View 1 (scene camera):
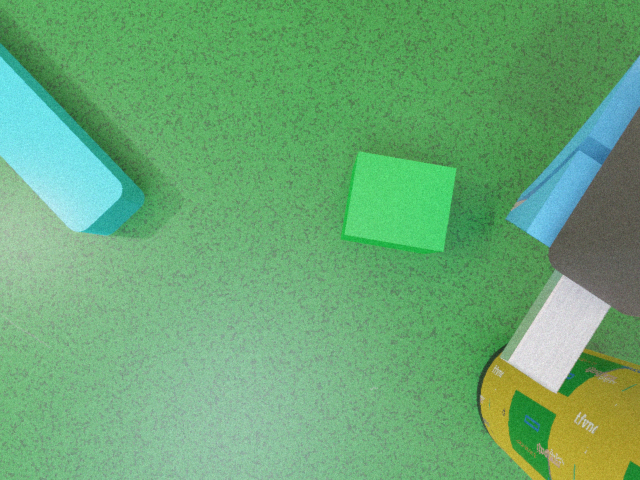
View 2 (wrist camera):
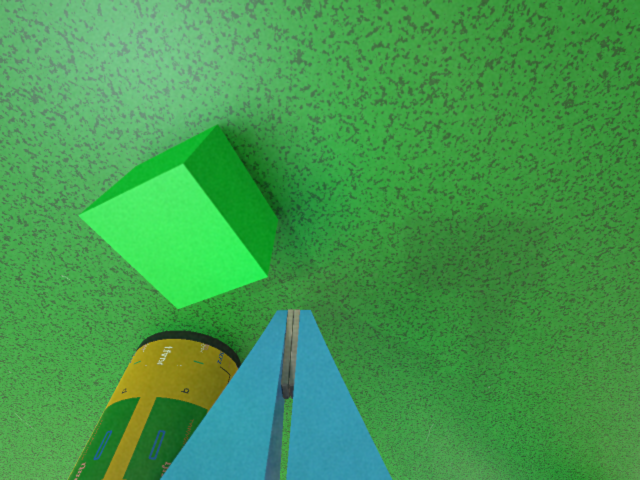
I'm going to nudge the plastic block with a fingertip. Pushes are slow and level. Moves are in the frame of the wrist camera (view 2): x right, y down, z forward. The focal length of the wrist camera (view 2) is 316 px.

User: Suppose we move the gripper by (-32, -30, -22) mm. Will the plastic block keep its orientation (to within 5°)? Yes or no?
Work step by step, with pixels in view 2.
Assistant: The push goes from (294, 315) to (188, 237).
In view 2, it goes mostly left.
The center of mass is at (197, 218).
The push's line passes below the center of mass.
Pushing left, below the center of mass, turns it clockwise.
Answer: No

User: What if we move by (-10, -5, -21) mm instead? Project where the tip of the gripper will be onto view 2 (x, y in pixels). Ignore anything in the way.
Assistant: (256, 317)

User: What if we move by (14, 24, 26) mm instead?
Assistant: (328, 353)
